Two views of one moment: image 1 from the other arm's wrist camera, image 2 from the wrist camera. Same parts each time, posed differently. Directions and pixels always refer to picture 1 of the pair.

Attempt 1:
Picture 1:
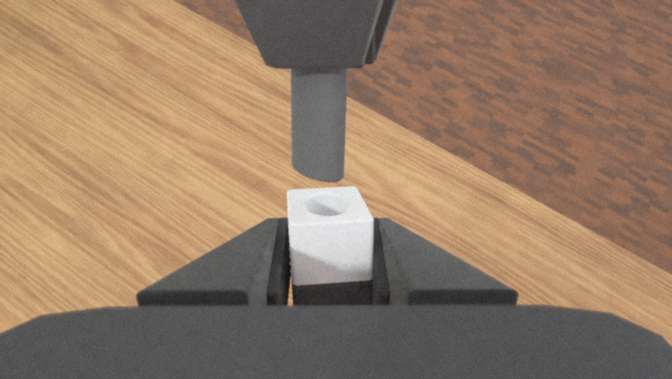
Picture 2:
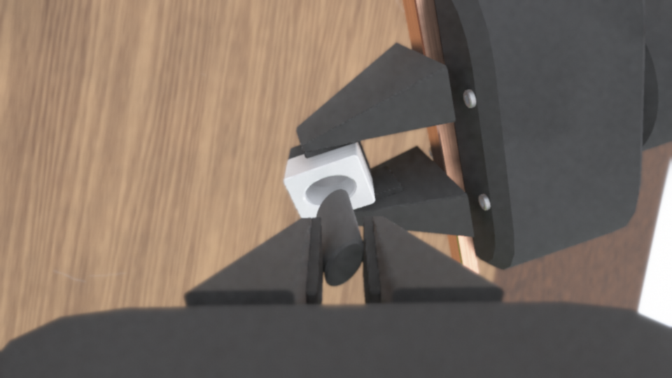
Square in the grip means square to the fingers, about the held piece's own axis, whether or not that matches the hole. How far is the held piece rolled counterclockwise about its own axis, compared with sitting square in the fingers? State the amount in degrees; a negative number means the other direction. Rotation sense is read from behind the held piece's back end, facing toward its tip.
-30

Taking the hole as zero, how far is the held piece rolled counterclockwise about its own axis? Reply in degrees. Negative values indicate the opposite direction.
40

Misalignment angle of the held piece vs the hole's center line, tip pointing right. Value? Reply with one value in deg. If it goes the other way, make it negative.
-2

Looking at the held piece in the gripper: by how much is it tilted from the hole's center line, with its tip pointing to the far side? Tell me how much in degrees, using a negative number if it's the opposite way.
7

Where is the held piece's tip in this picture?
(317, 173)

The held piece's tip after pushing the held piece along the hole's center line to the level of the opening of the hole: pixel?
(318, 203)

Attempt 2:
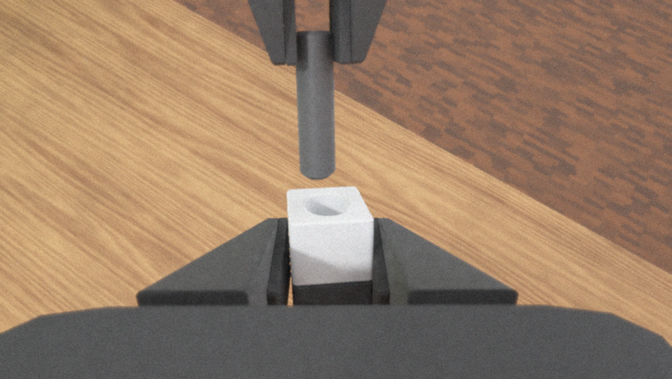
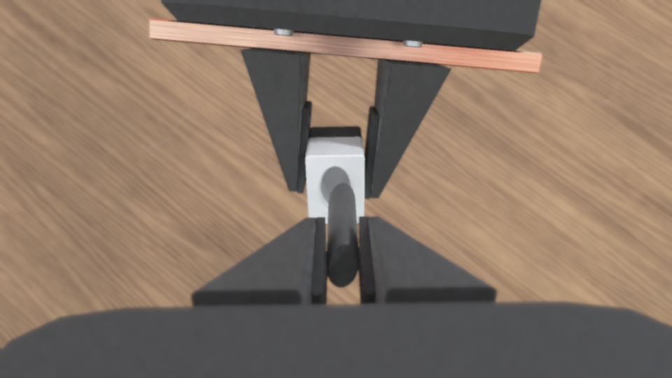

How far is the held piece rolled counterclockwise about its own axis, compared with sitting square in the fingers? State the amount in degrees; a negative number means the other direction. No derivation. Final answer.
-6

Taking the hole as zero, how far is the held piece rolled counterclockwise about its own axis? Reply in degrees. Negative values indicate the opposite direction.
-6

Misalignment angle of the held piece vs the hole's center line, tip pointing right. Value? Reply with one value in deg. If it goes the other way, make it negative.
0

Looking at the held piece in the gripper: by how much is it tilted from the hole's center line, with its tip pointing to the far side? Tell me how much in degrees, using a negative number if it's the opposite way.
0

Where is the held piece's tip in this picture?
(317, 172)

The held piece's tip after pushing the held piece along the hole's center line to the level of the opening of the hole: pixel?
(318, 203)

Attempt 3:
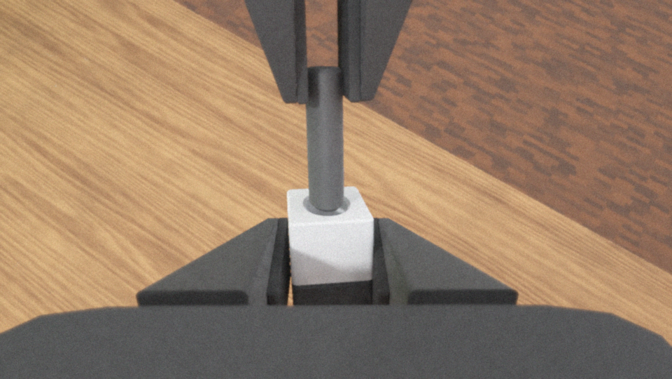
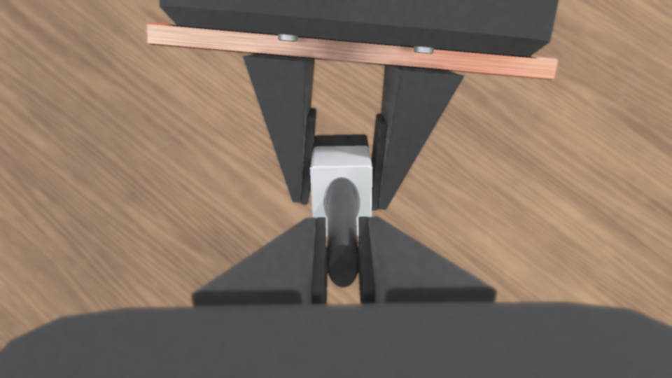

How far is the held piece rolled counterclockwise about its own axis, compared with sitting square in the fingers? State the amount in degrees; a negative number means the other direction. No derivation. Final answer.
0

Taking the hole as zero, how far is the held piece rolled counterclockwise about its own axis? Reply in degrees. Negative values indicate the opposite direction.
0

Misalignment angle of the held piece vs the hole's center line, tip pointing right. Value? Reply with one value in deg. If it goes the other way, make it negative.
0

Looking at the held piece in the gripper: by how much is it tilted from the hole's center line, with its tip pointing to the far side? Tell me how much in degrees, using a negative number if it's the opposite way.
0

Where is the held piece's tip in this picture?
(326, 202)

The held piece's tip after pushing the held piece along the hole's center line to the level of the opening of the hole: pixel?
(326, 203)
